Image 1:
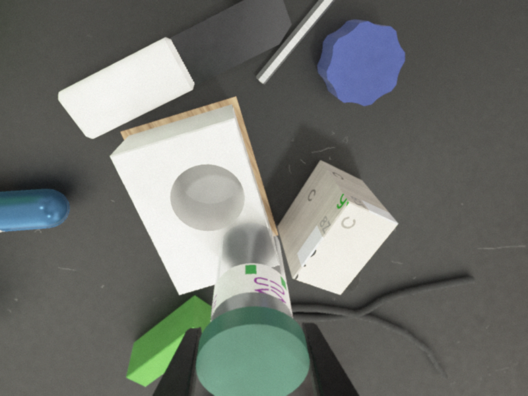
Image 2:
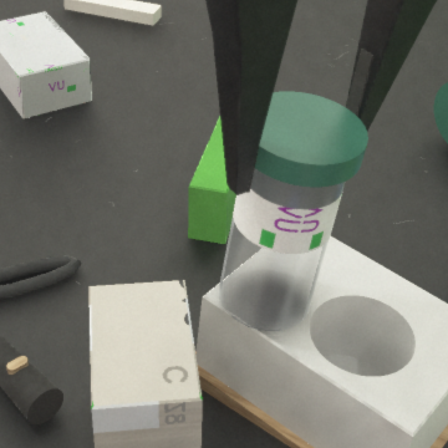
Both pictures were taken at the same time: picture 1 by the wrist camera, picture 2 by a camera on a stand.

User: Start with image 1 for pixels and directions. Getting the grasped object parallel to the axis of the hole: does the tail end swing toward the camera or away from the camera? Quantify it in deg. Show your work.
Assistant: If it were straight, the grasped object would be seen about 33° from end-on
It's seen about 33° from end-on
Its tail end leans 33 - 33 = 0°
Answer: 0 degrees
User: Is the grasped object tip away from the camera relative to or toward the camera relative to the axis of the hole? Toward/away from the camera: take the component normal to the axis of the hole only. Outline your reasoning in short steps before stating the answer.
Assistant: Image 1: tip at (249, 248), hole at (207, 199)
Image 2: tip at (263, 299), hole at (362, 334)
Let g be the gap along the axis, d the offset away from image 1's camera, and s the offset to the right in image 1
s ≈ 17.9 mm
In image 1 it looks 21.5 mm out along the axis: 0.42 g + 0.9 d - 0.12 s = 21.5
In image 2 it looks 1.3 mm out along the axis: 0.69 g + 0.43 d - 0.58 s = 1.3
Solving: g = 0.8 mm, d = 25.9 mm
Answer: away
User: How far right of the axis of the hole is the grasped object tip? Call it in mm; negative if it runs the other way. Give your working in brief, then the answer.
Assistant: Tip at (249, 248), hole at (207, 199)
Gap along the axis ≈ 0.9 mm
Pushed straight in, it lands at (249, 247)
Its miss has a component of 39.7 px right
Scale that way ≈ 2.21 px/mm
Offset = 39.7 / 2.21 = 18.0 mm
Answer: +18.0
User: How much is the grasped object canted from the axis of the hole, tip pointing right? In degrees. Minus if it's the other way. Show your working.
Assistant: Tip at (249, 248)
50 mm back along its center line: (252, 329)
If it were straight, that would be at (260, 329)
The difference has a component of 8.2 px left
At about 2.93 px/mm, that's 8.2 / 2.93 = 2.8 mm
Its tail end leans asin(2.8 / 50) = 3° that way, so its tip points right
Answer: +3
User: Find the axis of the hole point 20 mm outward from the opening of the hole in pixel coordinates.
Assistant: (206, 221)
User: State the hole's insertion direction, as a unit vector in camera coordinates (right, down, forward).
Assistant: [-0.11, -0.42, 0.90]
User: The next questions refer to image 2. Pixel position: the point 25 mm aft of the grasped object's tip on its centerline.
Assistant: (278, 238)
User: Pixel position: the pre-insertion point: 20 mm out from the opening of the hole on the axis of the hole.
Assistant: (375, 287)
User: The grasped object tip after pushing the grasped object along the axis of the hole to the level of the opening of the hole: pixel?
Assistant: (263, 301)
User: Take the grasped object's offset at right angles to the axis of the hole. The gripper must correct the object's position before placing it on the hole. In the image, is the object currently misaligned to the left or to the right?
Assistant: To the left
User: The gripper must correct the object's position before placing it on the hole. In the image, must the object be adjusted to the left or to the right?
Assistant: To the right
